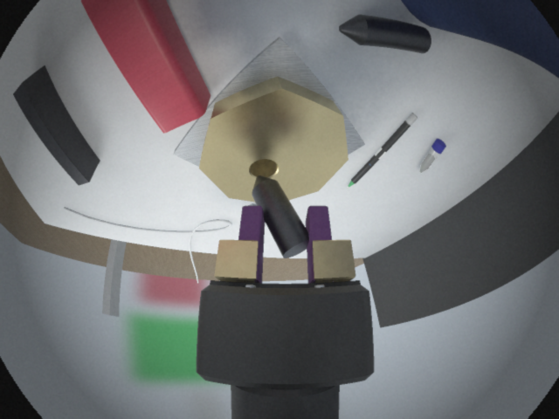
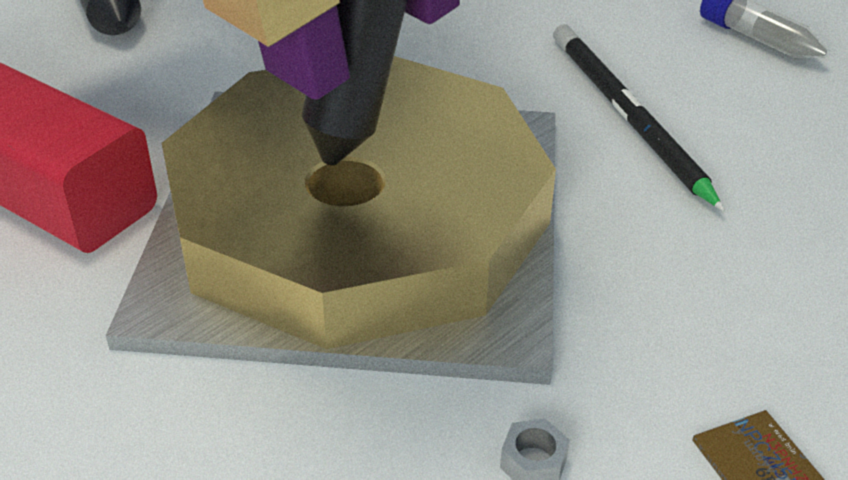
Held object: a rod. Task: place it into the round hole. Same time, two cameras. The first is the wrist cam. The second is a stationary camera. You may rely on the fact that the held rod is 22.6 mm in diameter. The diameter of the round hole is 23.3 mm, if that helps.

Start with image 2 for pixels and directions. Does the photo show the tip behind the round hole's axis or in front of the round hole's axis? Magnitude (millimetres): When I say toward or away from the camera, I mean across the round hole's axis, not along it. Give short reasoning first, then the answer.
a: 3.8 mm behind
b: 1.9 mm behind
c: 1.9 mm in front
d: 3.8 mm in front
Image 2: tip at x=329, y=161, round hole at x=345, y=180
Image 1: tip at x=258, y=177, round hole at x=263, y=169
Let g be the gap along the axis, d the offset away from image 2's camera, and s the offset to the right in image 2
s ≈ -4.4 mm
In image 2 it looks 6.0 mm out along the axis: 0.79 g + 0.61 d + 0.01 s = 6.0
In image 1 it looks 5.8 mm out along the axis: 0.73 g - 0.54 d + 0.42 s = 5.8
Solving: g = 9.1 mm, d = -1.9 mm
So: c
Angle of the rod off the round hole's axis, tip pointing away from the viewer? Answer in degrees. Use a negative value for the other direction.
-11
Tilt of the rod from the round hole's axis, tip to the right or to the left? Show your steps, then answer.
Tip at x=329, y=161
30 mm back along its center line: x=350, y=70
If it were straight, that would be at x=324, y=77
The difference has a component of 26.4 px to the right
At about 3.48 px/mm, that's 26.4 / 3.48 = 7.6 mm
Its rear end leans asin(7.6 / 30) = 15° that way, so its tip points to the left
So: left
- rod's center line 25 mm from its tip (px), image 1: x=271, y=201
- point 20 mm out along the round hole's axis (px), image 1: x=266, y=188
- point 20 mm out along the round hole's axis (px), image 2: x=342, y=127
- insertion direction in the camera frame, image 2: [-0.01, 0.75, 0.66]
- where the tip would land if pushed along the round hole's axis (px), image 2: x=331, y=185
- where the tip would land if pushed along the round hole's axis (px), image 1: x=258, y=169
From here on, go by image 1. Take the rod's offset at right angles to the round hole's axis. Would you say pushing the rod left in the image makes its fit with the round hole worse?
Yes
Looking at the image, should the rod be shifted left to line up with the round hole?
No
